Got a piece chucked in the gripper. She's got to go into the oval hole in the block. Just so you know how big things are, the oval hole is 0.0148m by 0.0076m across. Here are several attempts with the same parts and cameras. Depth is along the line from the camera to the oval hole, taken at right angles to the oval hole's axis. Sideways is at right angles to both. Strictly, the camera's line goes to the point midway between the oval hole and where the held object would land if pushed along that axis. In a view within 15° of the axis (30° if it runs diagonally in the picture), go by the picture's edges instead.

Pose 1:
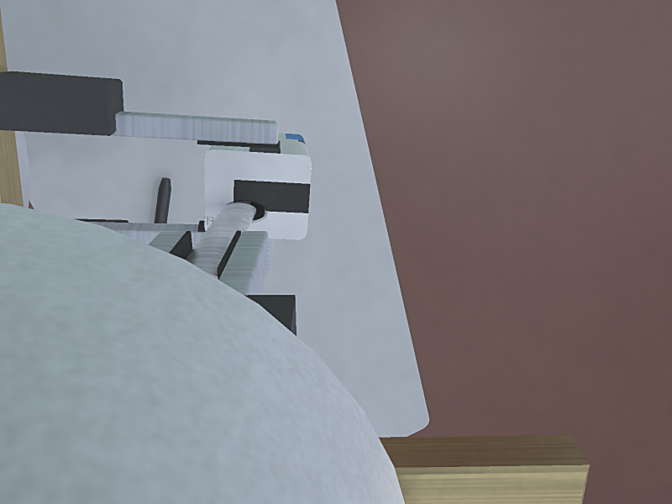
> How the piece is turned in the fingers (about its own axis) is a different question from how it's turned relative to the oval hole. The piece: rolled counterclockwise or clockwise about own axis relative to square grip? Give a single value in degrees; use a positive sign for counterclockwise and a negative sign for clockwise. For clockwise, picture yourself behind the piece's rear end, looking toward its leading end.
0.0
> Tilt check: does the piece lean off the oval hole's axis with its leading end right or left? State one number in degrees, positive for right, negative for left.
4.9
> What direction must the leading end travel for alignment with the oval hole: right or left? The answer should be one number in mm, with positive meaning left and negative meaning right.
-2.6
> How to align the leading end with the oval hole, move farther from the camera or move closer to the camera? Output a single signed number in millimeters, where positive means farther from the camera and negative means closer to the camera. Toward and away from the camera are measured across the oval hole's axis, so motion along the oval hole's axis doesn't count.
0.1
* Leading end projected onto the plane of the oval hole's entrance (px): (238, 210)

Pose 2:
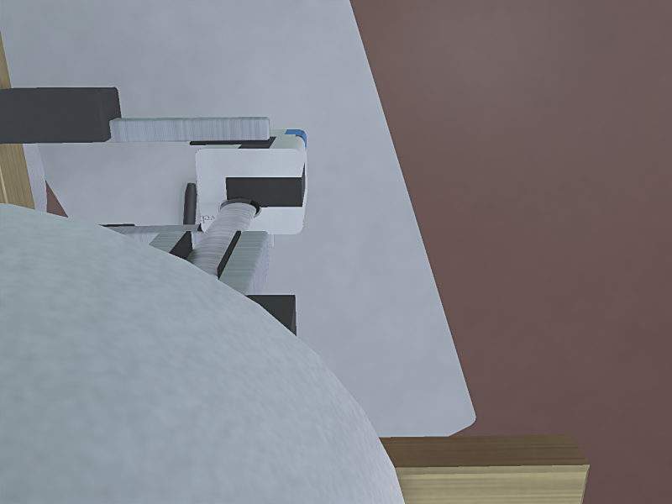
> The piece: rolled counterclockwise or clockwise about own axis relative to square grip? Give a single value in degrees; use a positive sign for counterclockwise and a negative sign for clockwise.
0.0
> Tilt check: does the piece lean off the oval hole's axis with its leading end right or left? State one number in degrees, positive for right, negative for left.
0.0
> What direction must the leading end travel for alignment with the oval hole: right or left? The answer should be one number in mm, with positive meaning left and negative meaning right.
0.0
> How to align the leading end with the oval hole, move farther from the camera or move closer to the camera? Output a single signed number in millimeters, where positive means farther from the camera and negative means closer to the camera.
0.0
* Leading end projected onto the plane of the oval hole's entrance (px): (239, 208)

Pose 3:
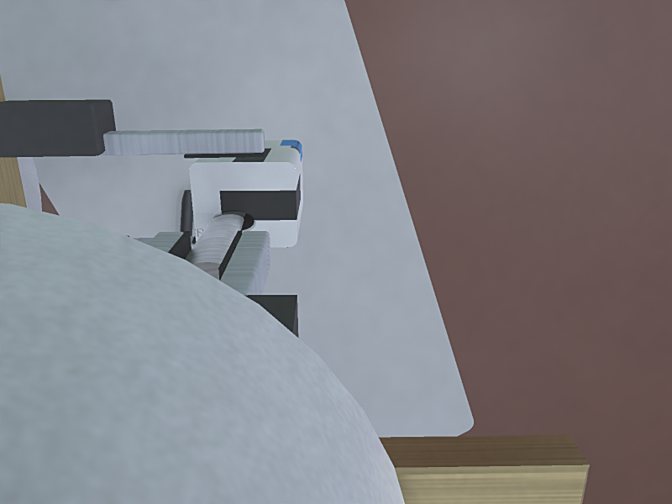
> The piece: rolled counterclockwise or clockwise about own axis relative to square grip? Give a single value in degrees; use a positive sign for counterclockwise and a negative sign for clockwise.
7.3
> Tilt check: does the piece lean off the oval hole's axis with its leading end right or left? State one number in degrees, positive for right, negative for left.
-1.2
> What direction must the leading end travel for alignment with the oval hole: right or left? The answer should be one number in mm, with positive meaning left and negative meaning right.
-2.4
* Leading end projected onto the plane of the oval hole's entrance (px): (226, 221)

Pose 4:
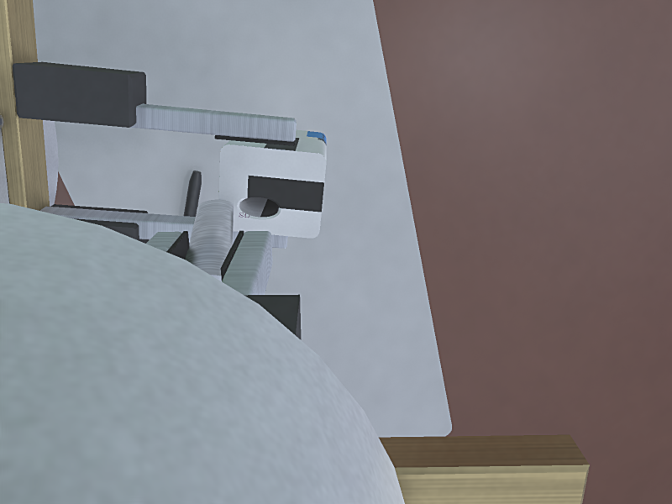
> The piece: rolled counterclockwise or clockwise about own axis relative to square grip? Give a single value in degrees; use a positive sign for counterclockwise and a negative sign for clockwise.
-0.1
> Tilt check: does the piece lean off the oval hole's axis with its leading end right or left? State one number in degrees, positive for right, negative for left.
-7.9
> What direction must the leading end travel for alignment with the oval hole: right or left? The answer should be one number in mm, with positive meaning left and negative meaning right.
-13.5
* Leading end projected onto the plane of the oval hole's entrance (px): (217, 205)

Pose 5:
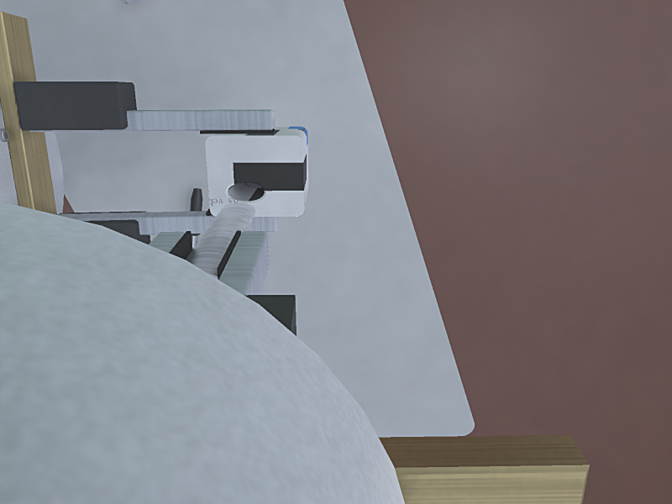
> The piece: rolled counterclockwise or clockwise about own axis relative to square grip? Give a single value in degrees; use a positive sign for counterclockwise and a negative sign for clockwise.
0.0
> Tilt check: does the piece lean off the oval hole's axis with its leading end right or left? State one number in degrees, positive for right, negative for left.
0.0
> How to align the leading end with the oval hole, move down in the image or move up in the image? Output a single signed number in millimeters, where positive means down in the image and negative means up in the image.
-3.3
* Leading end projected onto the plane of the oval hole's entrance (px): (246, 200)

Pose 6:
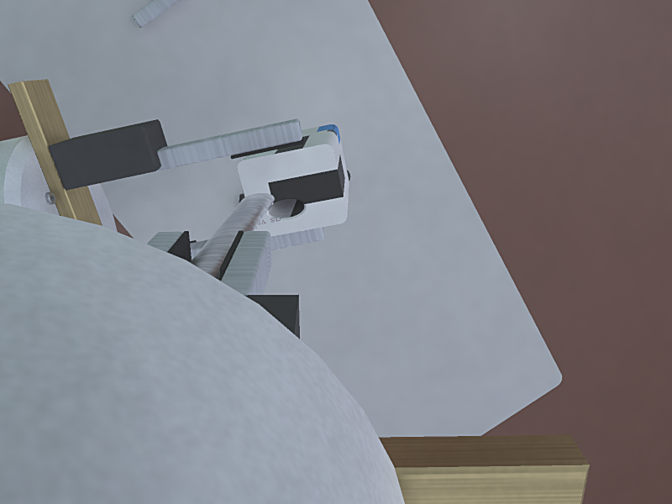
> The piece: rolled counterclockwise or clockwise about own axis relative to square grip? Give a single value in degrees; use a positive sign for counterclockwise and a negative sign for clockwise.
12.6
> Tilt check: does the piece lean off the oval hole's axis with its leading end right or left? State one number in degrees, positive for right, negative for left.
2.0
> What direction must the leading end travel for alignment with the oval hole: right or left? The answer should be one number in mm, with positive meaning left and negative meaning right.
-11.0
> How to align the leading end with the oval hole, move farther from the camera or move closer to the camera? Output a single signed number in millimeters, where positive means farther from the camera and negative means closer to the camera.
2.6
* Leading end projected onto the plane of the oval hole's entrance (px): (264, 190)

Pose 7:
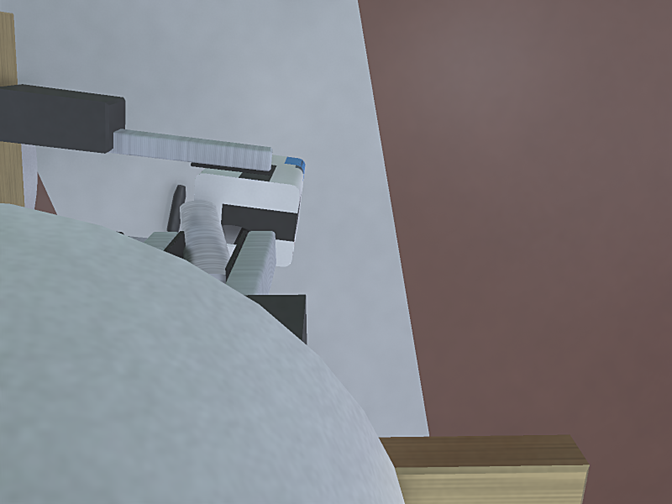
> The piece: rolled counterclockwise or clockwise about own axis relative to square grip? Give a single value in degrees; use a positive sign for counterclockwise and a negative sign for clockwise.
-3.9
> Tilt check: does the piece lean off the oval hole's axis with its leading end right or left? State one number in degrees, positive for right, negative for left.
-15.1
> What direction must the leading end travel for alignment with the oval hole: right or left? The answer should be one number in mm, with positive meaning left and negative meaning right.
-11.3
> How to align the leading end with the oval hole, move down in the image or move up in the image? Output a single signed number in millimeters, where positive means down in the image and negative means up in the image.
11.4
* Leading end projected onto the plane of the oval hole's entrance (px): (199, 206)

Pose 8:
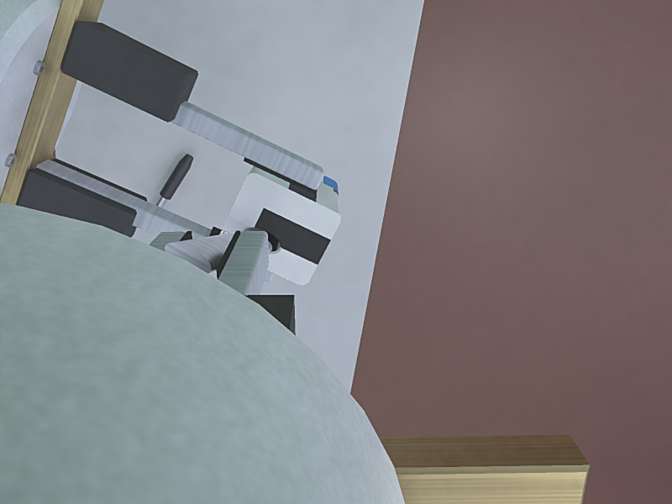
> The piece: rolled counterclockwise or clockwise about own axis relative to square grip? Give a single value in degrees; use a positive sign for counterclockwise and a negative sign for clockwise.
-28.5
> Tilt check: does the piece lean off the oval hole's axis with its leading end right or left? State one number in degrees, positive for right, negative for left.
11.8
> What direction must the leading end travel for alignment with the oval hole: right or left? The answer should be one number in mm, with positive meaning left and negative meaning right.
-1.6
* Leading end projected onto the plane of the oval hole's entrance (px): (257, 239)
